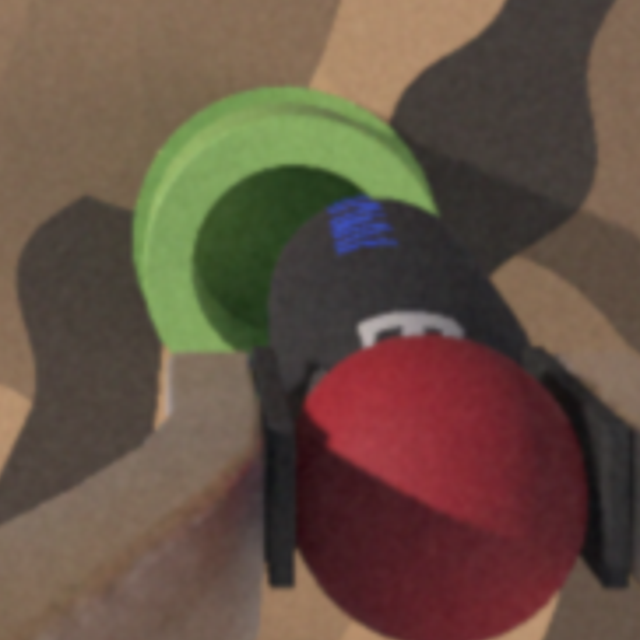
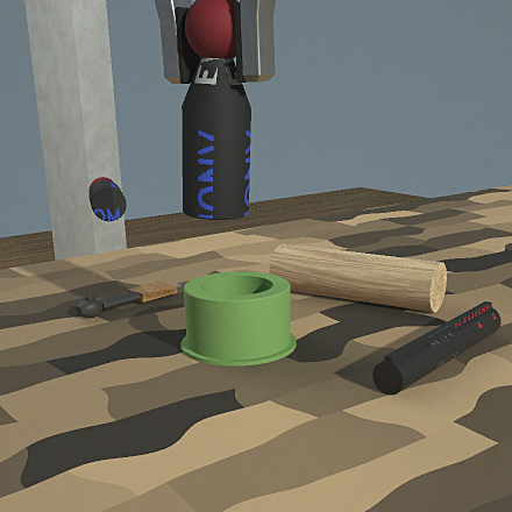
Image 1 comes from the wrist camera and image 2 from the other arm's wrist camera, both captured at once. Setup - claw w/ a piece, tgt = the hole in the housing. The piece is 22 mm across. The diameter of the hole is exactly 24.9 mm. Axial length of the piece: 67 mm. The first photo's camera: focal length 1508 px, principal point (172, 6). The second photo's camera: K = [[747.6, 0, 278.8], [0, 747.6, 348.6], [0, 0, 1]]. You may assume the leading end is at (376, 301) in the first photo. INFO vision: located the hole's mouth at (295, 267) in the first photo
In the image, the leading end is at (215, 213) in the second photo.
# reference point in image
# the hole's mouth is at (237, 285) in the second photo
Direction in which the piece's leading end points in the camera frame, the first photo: [0.07, -0.02, 1.00]
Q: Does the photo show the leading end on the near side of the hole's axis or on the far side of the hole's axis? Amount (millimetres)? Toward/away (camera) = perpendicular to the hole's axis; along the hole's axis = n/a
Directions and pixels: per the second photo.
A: Far side, 2.7 mm
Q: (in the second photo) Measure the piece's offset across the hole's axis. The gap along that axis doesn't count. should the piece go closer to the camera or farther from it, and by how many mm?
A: closer to the camera, 2.7 mm
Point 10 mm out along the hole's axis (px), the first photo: (300, 283)
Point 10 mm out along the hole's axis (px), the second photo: (236, 256)
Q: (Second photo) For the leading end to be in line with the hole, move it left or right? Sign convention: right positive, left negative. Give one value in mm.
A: 6.3
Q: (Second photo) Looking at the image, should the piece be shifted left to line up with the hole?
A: No
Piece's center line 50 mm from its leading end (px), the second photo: (217, 52)
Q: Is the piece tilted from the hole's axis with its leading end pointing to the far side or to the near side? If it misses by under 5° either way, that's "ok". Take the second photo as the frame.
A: ok
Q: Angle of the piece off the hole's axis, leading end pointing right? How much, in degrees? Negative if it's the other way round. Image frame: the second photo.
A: -3
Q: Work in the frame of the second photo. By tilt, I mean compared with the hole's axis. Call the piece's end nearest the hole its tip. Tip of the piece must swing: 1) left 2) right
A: 2
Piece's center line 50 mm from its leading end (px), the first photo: (422, 453)
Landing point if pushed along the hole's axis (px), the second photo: (218, 283)
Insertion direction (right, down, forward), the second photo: [0.01, 0.94, 0.35]
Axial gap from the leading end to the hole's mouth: 24.3 mm
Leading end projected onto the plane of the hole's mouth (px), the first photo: (351, 258)
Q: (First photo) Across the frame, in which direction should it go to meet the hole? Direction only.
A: left
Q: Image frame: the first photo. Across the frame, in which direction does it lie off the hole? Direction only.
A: right
